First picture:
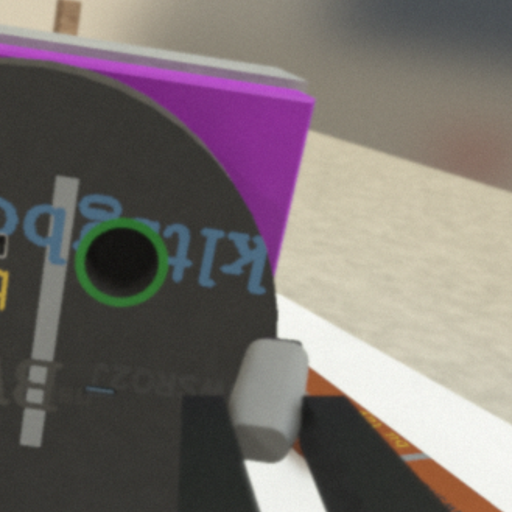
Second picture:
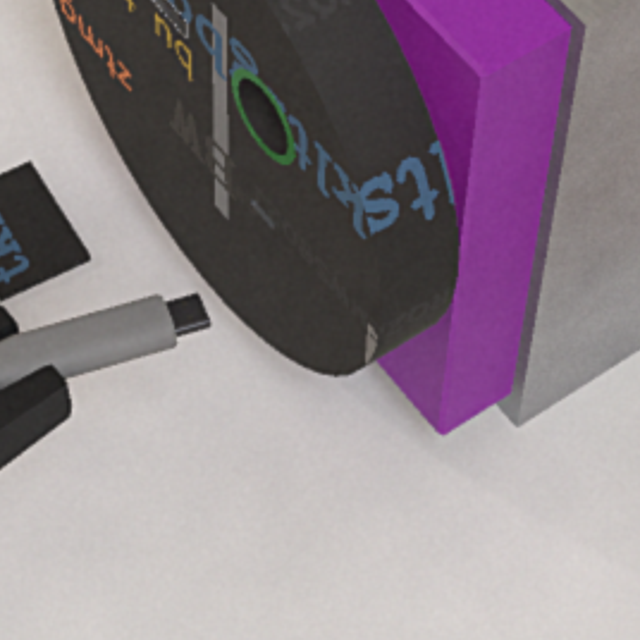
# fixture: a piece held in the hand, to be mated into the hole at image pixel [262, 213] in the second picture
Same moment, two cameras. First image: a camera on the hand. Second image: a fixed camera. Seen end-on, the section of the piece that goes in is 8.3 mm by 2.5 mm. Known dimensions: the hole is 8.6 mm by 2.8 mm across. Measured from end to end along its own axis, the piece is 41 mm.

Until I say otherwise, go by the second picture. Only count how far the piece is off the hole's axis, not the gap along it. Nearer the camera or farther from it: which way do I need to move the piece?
Farther from it.
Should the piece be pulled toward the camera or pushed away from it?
pushed
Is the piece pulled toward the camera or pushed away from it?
pulled
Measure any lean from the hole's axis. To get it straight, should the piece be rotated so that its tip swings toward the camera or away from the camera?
Away from the camera
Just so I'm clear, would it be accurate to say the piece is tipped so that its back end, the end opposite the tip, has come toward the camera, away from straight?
No
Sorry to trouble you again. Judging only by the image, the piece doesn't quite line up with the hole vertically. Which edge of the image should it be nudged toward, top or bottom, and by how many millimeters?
Top, 11 mm
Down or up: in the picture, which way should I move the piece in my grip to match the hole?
up
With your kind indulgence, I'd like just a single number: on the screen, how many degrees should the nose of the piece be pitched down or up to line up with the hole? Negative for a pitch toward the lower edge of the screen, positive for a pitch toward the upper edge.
+14°
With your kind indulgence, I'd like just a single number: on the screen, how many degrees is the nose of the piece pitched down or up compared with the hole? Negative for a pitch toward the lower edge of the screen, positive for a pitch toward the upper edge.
-14°
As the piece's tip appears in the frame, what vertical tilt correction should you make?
Tip tilted up
